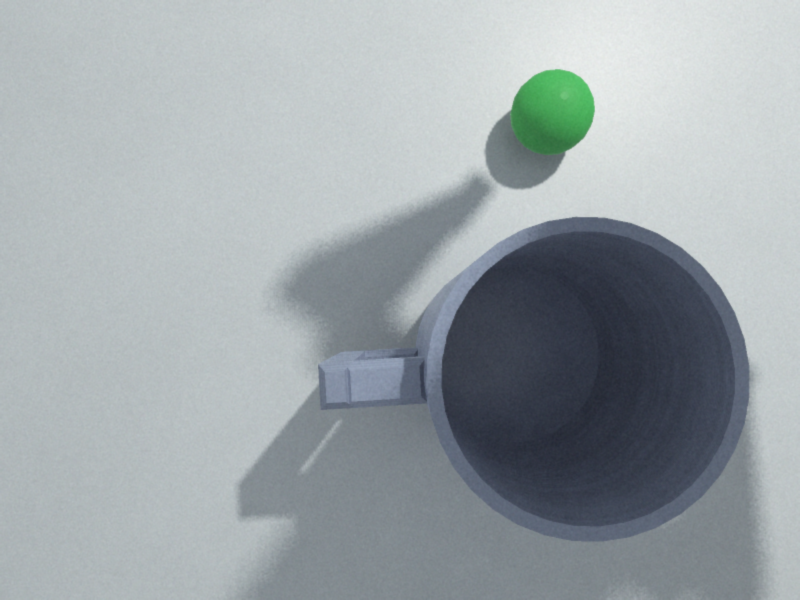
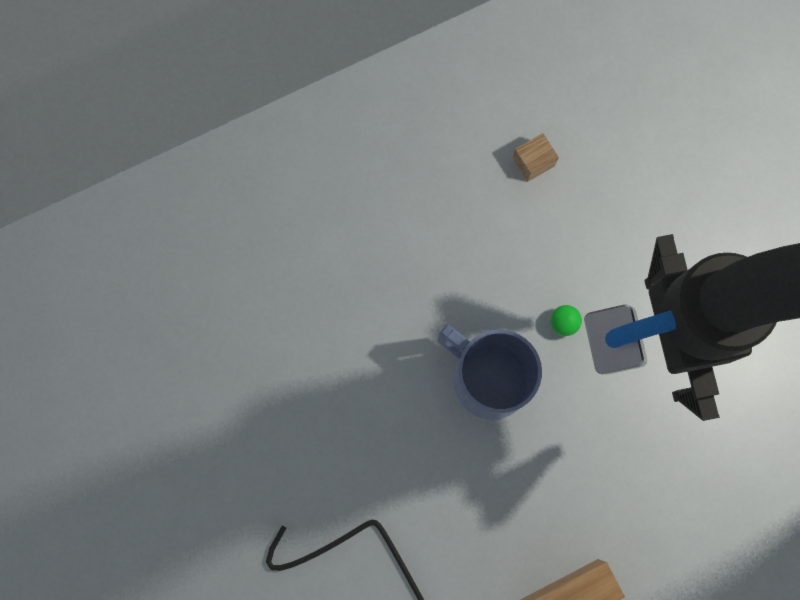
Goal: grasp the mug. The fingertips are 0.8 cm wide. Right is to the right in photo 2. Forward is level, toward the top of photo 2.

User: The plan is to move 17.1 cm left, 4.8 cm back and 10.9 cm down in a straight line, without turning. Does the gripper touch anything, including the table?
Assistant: Yes
